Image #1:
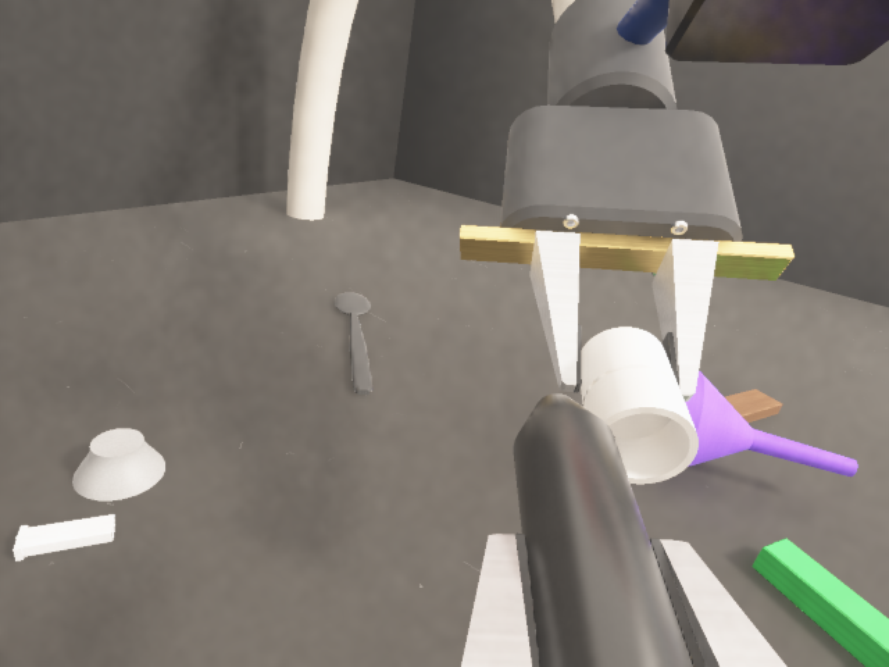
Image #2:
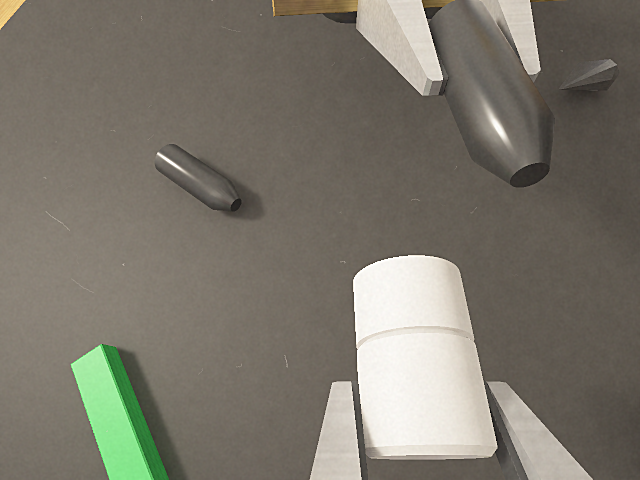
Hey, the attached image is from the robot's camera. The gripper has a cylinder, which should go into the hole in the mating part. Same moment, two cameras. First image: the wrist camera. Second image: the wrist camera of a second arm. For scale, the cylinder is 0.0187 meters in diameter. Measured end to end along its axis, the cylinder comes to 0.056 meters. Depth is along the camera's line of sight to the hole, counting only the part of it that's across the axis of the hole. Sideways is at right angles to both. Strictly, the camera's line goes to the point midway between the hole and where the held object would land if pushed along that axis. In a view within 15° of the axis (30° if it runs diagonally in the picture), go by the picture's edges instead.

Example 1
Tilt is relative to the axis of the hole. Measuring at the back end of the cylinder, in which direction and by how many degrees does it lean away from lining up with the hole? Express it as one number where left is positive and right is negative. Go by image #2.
+5°
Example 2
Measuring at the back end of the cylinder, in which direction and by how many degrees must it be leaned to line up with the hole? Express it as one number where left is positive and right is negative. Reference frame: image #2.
-5°
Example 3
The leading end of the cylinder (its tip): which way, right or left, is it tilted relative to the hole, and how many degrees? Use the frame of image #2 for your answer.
Right, 5°
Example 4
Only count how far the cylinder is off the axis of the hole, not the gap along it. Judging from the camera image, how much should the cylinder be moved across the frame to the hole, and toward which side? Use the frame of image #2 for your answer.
31.1 mm toward the left
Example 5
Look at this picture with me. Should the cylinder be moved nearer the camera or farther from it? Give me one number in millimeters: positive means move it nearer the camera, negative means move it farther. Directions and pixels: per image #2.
-9.6 mm
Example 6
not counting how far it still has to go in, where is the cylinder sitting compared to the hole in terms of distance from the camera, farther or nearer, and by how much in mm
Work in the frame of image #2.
nearer, 9.6 mm
